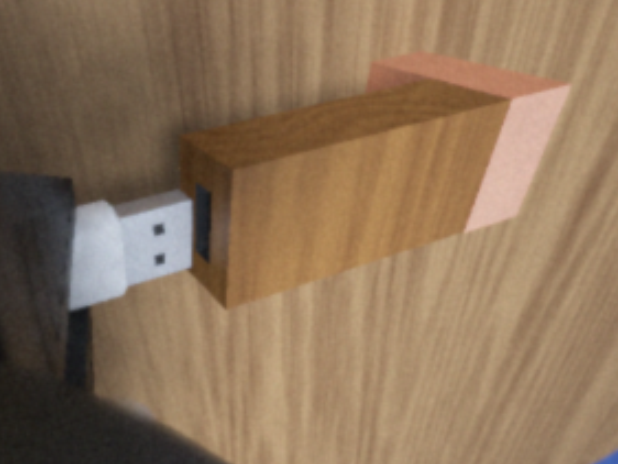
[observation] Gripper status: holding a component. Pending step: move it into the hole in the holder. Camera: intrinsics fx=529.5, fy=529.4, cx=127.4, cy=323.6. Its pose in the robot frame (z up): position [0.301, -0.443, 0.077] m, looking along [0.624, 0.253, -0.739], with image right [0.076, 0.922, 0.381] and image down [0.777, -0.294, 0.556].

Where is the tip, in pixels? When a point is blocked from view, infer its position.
(186, 228)
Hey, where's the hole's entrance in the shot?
(203, 224)
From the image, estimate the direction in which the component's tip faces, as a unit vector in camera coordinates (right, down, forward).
[0.92, -0.29, 0.25]
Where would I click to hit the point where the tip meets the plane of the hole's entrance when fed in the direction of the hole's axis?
(197, 225)
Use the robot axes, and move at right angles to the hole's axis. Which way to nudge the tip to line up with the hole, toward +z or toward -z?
+z
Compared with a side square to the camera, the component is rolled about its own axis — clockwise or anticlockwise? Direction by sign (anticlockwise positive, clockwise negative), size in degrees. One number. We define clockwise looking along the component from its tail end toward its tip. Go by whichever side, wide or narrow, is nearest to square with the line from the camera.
-33
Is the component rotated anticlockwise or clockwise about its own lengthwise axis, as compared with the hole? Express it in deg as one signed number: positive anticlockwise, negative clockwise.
-1
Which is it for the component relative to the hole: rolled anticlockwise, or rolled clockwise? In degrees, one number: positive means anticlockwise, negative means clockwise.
-1
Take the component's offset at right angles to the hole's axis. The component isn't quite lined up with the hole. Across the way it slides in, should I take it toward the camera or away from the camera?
toward
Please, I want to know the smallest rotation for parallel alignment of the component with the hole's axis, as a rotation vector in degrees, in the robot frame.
[0, 0, 0]
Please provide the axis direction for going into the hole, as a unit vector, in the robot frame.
[0.00, 1.00, 0.00]
